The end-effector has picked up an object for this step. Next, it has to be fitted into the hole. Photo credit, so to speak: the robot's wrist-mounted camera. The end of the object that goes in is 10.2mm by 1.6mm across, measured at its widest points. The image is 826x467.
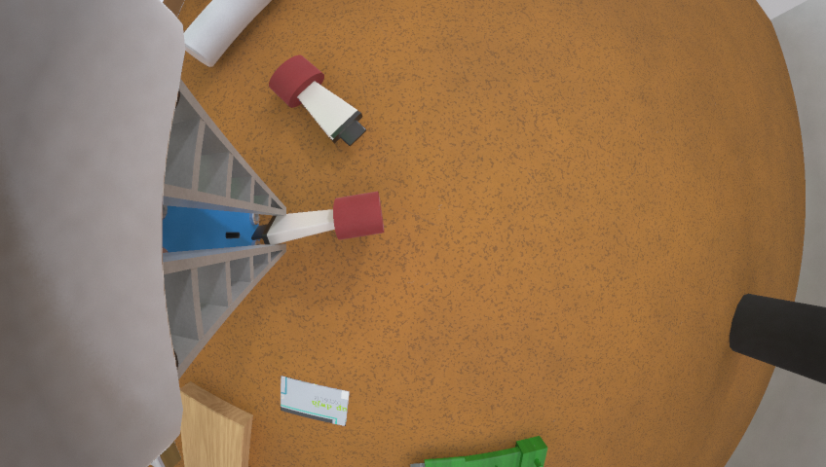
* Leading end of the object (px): x=255, y=233
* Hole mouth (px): x=232, y=235
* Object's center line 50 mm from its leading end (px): x=377, y=212
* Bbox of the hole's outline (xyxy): [225, 232, 239, 238]
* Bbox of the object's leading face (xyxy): [251, 225, 259, 240]
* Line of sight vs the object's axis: 64 degrees
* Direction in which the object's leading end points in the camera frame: [-0.99, 0.16, -0.07]
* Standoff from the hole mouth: 5.8 mm
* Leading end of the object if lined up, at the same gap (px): x=245, y=234
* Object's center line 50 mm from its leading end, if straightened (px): x=378, y=223
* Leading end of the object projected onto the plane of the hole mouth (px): x=243, y=234

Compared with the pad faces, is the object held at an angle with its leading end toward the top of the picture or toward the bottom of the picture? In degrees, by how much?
Down, 10 degrees

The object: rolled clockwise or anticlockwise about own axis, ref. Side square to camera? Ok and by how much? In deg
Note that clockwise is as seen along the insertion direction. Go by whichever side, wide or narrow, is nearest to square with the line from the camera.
Anticlockwise, 26 degrees

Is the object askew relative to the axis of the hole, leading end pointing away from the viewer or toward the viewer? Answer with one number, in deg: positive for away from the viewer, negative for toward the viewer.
-2

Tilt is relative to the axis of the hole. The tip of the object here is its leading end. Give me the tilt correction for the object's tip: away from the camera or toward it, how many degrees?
Away from the camera, 2°

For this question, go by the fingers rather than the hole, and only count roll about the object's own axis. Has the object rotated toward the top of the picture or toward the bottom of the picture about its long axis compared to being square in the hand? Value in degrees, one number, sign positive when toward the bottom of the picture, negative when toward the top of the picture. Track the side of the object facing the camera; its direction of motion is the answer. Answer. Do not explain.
30

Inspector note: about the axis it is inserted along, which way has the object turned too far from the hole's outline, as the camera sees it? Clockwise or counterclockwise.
counterclockwise

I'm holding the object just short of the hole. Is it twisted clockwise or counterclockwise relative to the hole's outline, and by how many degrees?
Counterclockwise, 30 degrees.

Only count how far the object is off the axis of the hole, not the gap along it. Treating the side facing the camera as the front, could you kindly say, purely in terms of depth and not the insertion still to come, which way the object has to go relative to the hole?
Toward the front
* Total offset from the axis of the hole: 8.5 mm
